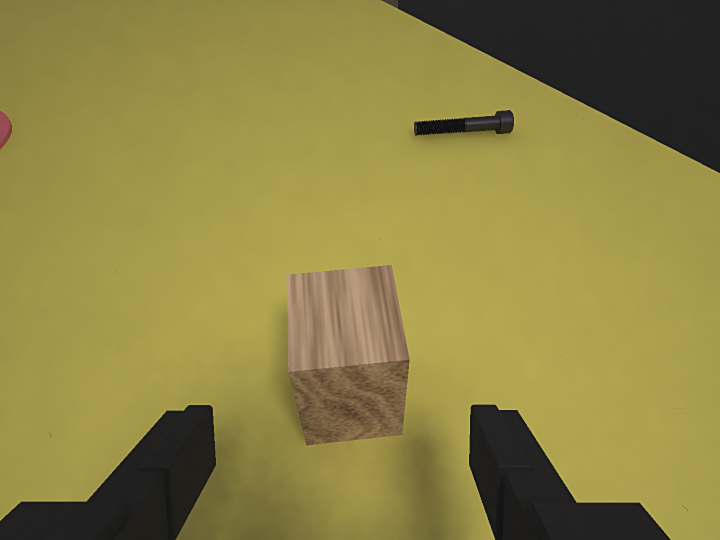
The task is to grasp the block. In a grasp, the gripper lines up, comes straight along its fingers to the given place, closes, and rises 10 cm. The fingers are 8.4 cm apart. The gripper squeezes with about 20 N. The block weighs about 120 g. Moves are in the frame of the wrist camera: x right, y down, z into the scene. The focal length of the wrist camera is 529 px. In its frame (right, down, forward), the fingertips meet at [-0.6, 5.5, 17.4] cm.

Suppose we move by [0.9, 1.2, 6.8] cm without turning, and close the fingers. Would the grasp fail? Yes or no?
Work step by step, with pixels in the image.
Open fingertips: [274, 414] and [458, 414]
Their height above the table: 3.8 cm
Way in: clear.
The fingers overlap it by 0.6 cm from their tips.
They only catch its edge, so the first finger pushes it aside.
Answer: Yes

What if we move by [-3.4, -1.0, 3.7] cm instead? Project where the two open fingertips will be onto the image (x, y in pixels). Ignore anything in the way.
[155, 382] and [365, 382]

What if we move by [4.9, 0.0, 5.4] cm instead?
[362, 397] and [558, 396]
